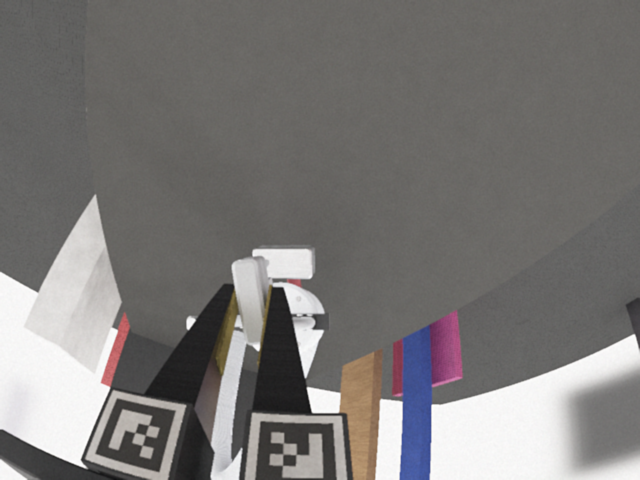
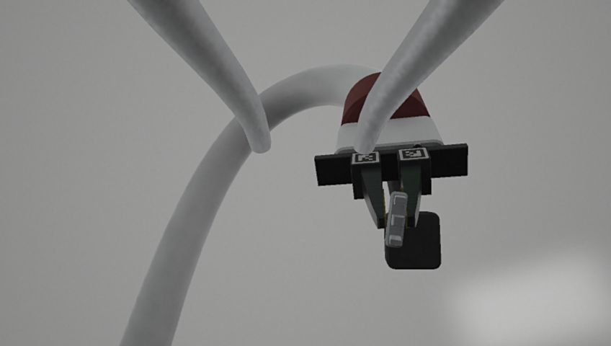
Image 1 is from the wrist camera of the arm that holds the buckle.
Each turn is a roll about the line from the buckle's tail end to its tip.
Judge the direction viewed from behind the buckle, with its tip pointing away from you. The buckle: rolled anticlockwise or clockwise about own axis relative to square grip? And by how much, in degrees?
Anticlockwise, 11 degrees
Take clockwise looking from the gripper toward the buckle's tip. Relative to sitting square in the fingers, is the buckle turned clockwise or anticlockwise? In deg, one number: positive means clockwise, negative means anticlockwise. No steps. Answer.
-11
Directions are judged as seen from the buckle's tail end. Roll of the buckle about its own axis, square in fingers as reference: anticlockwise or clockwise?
Anticlockwise
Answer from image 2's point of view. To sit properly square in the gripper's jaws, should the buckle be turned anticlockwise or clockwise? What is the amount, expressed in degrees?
Anticlockwise, 11 degrees
